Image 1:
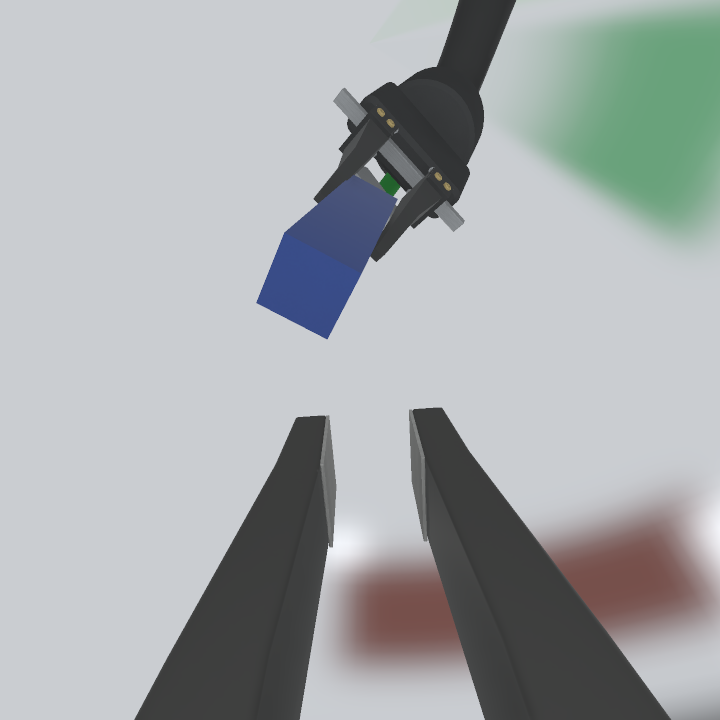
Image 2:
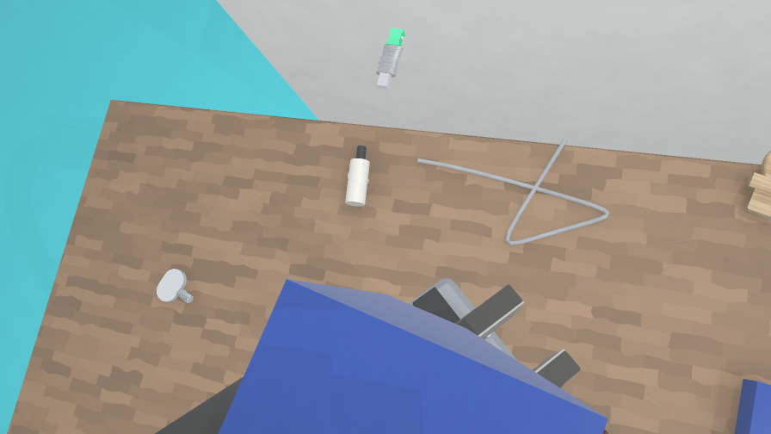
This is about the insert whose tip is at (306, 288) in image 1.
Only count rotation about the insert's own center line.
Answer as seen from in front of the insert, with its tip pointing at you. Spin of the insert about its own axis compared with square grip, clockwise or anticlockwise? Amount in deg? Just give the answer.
18° anticlockwise
